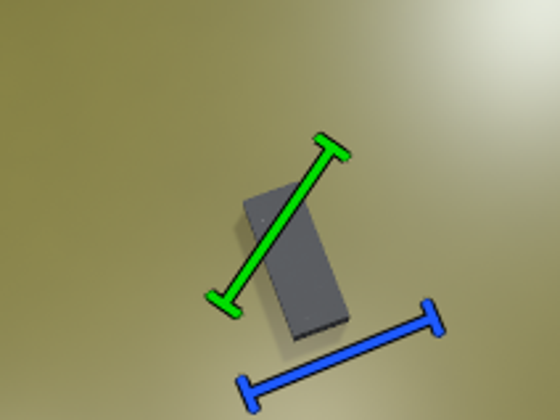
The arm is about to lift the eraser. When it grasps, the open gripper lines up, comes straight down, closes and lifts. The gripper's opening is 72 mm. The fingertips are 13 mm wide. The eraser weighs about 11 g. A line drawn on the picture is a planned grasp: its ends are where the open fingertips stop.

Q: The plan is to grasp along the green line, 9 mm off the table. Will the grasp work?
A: Yes
